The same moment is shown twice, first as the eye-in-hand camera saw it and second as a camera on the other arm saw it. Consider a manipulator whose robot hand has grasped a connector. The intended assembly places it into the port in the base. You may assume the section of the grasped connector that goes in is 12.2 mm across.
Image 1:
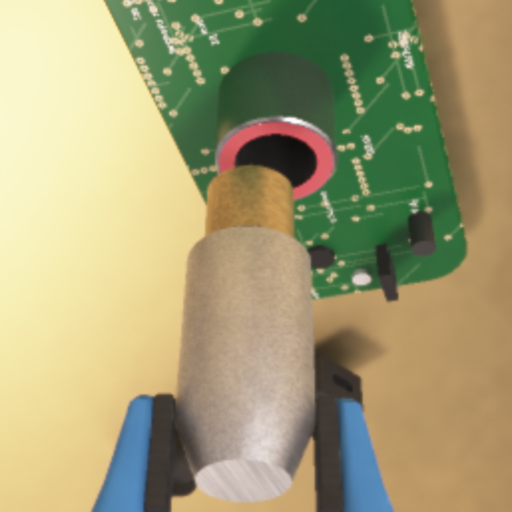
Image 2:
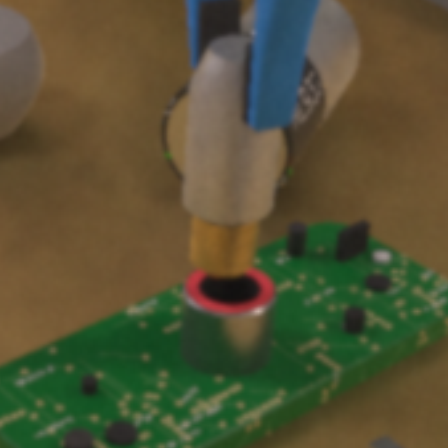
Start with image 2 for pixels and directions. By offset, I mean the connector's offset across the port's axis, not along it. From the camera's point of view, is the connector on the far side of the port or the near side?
The near side
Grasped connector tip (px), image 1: [250, 185]
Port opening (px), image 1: [276, 163]
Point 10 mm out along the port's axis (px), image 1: [276, 213]
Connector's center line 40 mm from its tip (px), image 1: [244, 452]
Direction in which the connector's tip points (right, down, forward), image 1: [0.02, -0.72, 0.70]
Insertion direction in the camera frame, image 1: [0.01, -0.70, 0.71]
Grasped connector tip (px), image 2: [221, 266]
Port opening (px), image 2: [229, 287]
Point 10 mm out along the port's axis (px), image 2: [232, 244]
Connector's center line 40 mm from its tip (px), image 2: [239, 68]
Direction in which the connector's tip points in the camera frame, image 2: [-0.05, 0.79, 0.61]
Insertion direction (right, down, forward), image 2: [-0.03, 0.79, 0.62]
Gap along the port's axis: 8.1 mm
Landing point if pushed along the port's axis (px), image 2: [219, 301]
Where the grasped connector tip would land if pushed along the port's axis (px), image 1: [251, 144]
